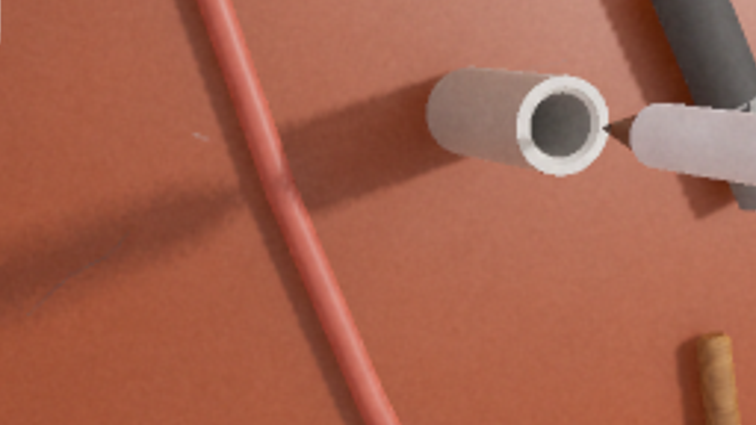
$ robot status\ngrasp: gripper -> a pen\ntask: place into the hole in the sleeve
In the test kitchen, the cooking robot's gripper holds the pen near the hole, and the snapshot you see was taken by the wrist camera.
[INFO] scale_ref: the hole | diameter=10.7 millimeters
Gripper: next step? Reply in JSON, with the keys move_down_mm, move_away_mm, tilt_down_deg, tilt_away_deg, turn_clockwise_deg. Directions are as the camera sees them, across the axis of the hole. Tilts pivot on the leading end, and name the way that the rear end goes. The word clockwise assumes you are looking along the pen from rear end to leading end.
{"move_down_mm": 0.6, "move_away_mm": -2.5, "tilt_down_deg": 0, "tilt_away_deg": -2, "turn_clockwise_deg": 0}
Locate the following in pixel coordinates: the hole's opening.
[563, 125]
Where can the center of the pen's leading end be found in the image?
[605, 128]
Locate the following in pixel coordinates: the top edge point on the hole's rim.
[569, 92]
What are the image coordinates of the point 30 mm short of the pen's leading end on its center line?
[710, 142]
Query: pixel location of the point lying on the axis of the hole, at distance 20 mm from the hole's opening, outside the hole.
[621, 134]
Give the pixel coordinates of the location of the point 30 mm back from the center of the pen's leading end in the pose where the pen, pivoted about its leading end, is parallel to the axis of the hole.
[703, 142]
